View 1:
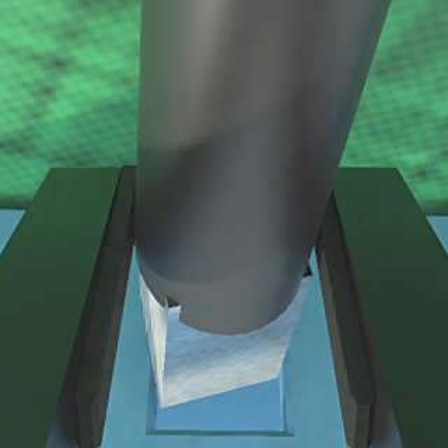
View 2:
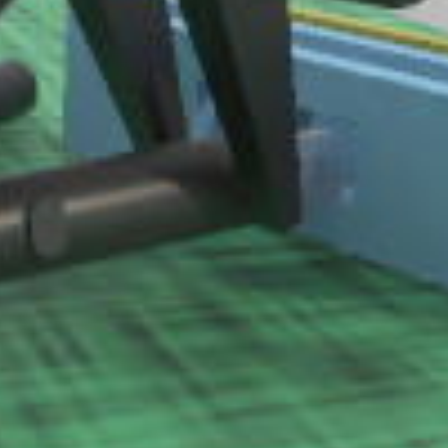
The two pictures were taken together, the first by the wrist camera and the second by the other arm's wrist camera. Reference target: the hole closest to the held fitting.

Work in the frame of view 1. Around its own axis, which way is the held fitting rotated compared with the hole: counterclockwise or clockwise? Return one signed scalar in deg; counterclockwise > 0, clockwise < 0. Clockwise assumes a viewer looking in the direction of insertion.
15
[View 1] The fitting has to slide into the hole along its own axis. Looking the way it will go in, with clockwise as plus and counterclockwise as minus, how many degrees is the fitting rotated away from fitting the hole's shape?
-15°
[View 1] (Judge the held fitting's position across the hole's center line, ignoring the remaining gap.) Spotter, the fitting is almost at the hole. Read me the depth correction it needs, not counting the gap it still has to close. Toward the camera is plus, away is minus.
+1 mm
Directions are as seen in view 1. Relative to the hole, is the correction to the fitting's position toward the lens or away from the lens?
Toward the lens
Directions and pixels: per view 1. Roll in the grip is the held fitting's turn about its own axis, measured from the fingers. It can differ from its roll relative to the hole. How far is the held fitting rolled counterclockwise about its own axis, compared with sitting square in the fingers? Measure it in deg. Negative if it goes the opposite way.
15
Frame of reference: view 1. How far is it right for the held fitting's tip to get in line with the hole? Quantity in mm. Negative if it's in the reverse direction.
2
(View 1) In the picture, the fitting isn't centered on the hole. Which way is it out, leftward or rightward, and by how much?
Leftward, 2 mm
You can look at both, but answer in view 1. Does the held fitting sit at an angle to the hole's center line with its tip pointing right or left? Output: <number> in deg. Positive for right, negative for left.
-3
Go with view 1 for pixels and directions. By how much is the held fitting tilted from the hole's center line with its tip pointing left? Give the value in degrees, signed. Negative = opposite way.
3
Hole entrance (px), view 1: x=220, y=355
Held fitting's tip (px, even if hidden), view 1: x=205, y=333
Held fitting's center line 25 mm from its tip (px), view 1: x=223, y=224
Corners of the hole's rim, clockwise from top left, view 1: x=161, y=291, x=279, y=292, x=287, y=428, x=152, y=427
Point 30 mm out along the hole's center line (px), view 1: x=228, y=229
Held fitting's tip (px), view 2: x=316, y=163
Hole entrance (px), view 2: x=323, y=154
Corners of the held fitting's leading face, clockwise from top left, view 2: x=290, y=132, x=335, y=131, x=342, y=195, x=297, y=194
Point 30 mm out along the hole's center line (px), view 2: x=220, y=179
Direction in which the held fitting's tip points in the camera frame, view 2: [0.76, -0.09, 0.65]
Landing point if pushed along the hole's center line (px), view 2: x=331, y=159
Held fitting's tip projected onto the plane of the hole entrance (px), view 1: x=204, y=349
